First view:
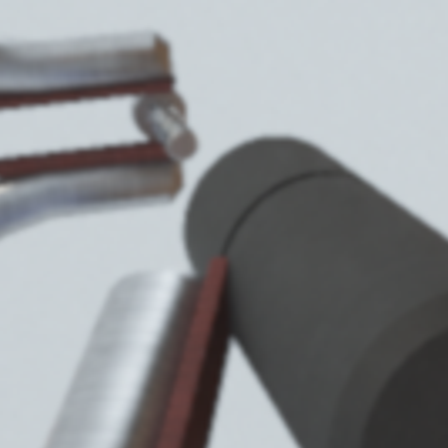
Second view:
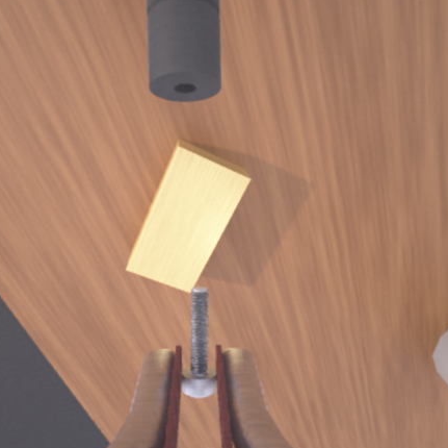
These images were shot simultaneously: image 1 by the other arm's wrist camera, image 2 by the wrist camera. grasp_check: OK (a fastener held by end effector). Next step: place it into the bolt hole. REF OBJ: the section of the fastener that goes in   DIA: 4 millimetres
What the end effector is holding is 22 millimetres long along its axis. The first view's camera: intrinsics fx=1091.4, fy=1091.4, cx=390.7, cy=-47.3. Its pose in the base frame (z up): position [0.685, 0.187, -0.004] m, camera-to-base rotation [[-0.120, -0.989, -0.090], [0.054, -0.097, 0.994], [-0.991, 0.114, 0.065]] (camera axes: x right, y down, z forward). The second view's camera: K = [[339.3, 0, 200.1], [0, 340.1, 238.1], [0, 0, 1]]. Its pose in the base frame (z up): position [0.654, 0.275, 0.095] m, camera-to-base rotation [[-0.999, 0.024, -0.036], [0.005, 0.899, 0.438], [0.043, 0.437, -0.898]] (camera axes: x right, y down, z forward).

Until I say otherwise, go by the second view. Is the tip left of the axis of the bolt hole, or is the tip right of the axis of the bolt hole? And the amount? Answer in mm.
right, 2.1 mm

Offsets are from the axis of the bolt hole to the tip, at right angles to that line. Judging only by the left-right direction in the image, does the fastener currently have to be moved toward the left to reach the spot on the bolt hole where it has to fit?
Yes

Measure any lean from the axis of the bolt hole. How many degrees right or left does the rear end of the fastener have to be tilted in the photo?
2° right.

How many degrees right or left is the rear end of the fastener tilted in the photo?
2° left.

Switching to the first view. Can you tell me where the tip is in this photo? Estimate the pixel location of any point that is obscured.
(184, 145)

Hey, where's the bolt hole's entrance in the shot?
(271, 222)

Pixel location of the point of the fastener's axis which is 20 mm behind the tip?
(159, 111)

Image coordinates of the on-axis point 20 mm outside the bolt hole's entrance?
(222, 170)

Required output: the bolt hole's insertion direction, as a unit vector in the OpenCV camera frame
[0.36, 0.04, -0.93]

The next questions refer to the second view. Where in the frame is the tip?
(199, 288)

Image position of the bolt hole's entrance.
(185, 88)

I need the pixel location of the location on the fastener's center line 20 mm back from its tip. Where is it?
(199, 379)

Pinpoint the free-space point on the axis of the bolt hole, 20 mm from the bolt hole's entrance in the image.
(187, 182)

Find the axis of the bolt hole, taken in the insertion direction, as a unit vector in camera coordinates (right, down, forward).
[-0.02, -1.00, -0.03]

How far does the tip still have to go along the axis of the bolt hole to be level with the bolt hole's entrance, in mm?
42.9 mm

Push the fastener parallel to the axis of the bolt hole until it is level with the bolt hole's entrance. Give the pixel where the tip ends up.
(195, 88)

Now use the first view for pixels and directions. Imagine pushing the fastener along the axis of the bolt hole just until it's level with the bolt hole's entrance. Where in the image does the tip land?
(272, 246)

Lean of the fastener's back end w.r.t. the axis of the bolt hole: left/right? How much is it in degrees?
0°
